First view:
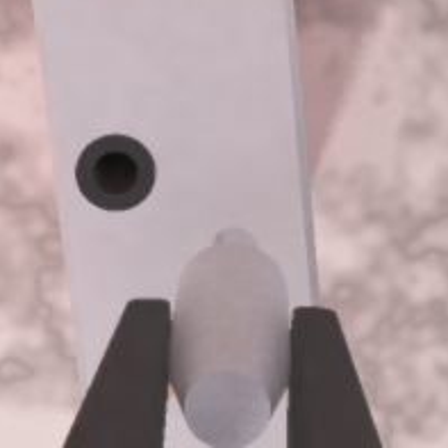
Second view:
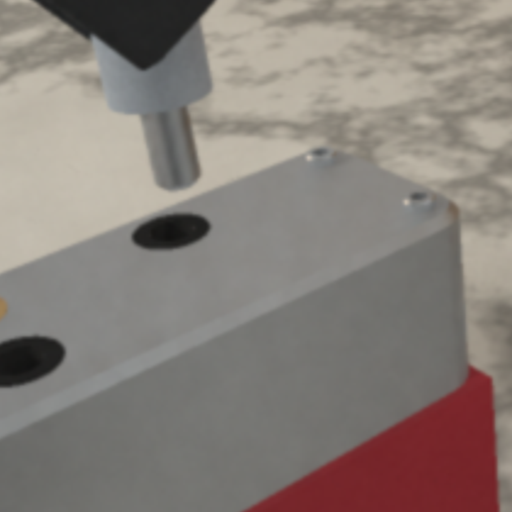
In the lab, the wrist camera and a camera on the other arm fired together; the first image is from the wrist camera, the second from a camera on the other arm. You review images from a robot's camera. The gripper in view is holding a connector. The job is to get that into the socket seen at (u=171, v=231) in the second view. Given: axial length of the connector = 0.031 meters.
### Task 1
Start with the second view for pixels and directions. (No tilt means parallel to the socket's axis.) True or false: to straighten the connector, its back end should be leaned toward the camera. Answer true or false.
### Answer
true
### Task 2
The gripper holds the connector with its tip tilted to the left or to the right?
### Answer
The tip is tilted to the right.
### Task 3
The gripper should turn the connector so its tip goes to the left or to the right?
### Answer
So the tip goes to the left.
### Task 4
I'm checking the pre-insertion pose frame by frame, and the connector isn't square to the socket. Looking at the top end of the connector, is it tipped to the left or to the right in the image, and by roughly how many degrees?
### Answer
To the left, about 2.1°
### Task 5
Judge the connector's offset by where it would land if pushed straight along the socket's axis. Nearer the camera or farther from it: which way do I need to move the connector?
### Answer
Farther from it.
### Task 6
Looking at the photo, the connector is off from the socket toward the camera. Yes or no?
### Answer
Yes
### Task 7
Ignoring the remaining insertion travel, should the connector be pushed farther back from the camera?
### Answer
Yes.
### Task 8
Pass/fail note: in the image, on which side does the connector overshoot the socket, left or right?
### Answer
Right
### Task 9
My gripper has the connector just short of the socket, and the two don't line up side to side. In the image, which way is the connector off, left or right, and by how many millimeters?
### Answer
Right, 1.9 mm
